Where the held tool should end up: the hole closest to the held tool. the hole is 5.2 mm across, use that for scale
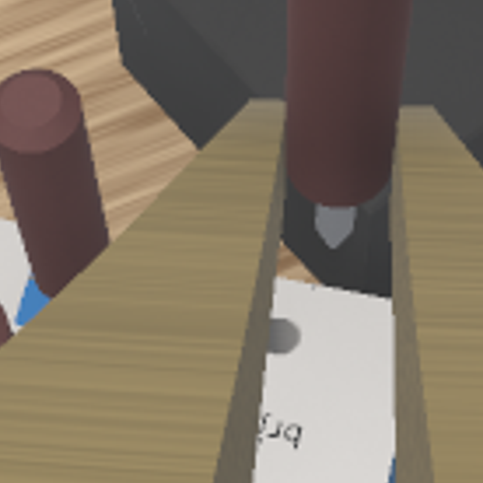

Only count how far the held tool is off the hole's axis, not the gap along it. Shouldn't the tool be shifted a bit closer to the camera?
No
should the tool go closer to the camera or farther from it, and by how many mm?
farther from the camera, 5 mm
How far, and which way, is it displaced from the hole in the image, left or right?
6 mm right
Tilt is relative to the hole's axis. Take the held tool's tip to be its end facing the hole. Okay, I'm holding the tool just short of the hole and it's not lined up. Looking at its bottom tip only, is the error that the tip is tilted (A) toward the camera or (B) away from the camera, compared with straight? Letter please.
B
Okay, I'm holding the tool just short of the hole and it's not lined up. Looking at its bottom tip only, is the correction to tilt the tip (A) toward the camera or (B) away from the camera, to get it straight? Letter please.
A
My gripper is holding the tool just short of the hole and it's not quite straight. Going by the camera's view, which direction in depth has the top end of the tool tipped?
Toward the camera
